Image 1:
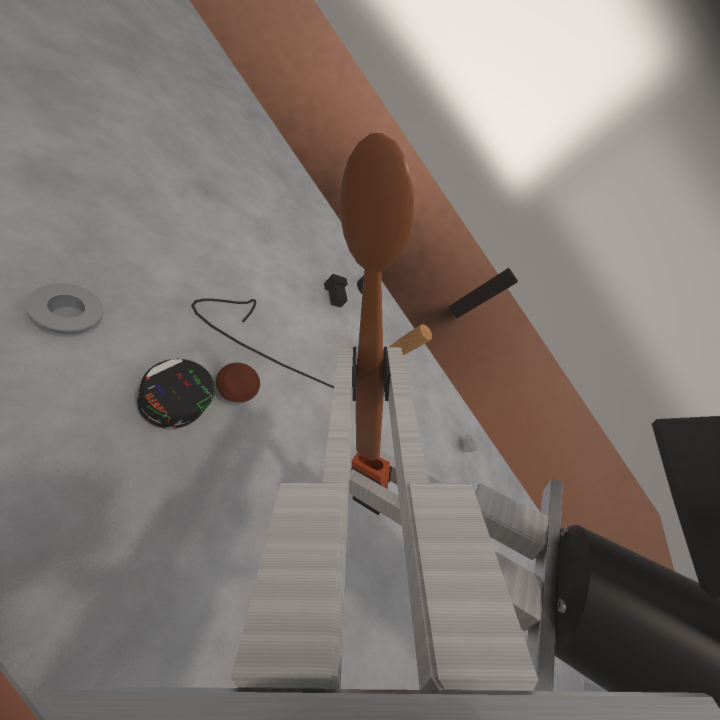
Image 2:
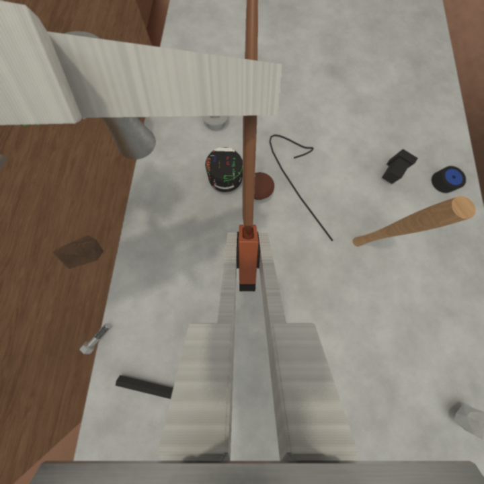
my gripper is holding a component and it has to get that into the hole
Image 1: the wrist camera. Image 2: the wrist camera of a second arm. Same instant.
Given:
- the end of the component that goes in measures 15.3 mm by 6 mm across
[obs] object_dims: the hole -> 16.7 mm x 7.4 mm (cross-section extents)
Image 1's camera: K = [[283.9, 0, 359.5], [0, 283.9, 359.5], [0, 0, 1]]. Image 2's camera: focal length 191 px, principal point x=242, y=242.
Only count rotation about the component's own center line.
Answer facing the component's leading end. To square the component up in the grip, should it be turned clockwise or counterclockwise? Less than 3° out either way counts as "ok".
clockwise

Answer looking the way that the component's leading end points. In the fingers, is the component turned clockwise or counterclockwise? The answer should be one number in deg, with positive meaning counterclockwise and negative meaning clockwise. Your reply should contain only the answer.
-28

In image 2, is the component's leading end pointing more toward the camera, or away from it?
away

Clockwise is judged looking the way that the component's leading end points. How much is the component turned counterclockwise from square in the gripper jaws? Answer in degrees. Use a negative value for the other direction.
-28
